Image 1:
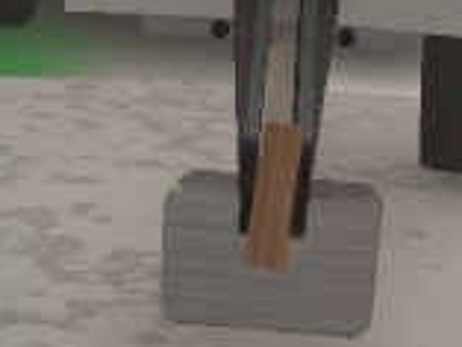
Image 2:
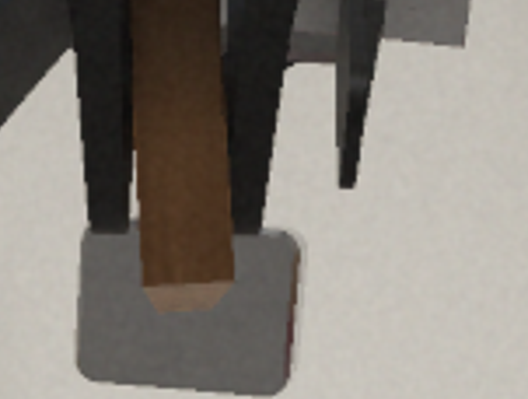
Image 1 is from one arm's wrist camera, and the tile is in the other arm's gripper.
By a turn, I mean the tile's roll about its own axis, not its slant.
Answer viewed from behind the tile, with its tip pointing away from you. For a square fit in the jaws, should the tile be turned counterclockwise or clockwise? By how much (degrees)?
clockwise, 5°

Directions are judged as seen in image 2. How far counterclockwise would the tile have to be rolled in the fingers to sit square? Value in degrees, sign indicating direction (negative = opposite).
-5

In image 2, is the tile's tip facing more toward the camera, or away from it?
away

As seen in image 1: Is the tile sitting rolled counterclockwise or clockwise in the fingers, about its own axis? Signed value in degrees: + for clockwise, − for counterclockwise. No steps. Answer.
5
